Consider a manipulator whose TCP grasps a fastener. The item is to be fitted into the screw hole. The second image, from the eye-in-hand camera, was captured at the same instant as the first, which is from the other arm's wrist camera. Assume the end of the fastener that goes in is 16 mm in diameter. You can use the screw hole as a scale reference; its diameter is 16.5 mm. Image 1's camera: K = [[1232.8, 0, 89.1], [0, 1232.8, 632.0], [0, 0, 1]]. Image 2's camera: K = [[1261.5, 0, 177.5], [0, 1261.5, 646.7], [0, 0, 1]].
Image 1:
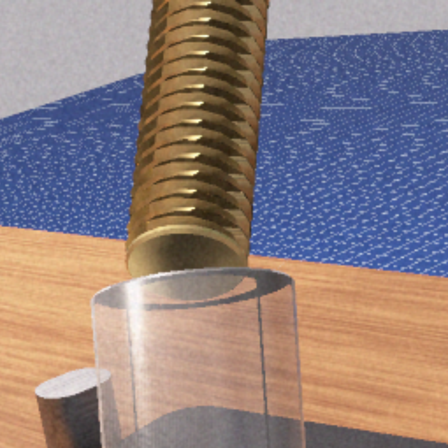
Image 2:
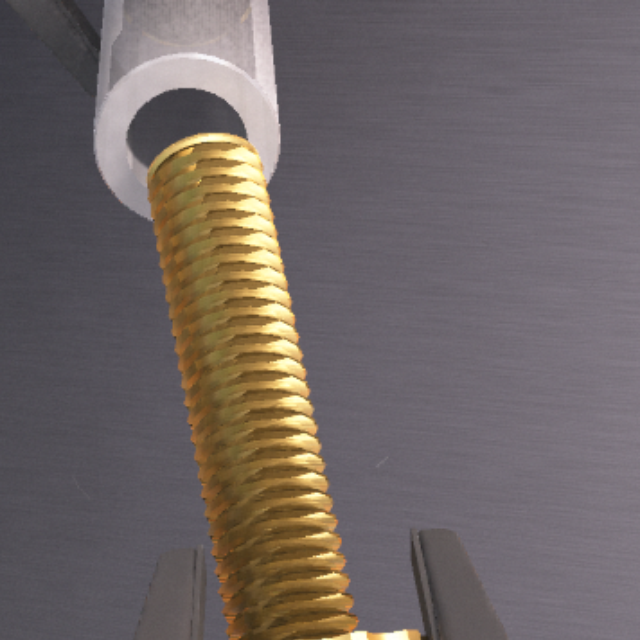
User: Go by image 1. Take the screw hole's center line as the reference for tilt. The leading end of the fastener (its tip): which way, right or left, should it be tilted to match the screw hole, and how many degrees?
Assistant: Right, 8.1°

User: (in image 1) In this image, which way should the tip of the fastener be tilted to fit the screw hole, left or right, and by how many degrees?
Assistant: Right, 8.1 degrees

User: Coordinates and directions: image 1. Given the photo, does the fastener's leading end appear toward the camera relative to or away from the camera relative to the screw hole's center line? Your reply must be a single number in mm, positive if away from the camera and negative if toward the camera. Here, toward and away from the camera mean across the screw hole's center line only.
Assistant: +3

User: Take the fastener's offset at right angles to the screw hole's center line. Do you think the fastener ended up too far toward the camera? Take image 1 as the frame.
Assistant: No

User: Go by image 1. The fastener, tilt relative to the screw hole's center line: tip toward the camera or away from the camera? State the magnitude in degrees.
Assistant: 22.0 deg toward

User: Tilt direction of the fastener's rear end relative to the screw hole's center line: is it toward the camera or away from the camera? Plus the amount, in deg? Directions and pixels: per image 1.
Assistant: 22.0 deg away
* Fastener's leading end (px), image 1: [185, 268]
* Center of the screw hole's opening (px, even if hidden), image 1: [191, 290]
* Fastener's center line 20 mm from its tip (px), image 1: [198, 134]
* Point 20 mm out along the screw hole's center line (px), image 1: [180, 123]
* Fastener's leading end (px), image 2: [202, 170]
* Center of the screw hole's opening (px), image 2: [186, 147]
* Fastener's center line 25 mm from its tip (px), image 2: [234, 333]
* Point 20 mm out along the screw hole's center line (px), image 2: [187, 233]
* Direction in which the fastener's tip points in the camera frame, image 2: [-0.16, -0.95, 0.28]
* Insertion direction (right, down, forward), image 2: [0.00, -0.78, 0.62]
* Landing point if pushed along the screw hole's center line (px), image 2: [202, 156]
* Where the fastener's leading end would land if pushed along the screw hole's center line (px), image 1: [187, 294]

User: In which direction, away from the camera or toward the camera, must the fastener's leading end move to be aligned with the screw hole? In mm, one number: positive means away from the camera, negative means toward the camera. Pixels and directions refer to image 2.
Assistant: -1

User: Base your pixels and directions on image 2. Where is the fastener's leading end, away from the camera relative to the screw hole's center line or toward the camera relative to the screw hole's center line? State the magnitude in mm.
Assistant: 1 mm away
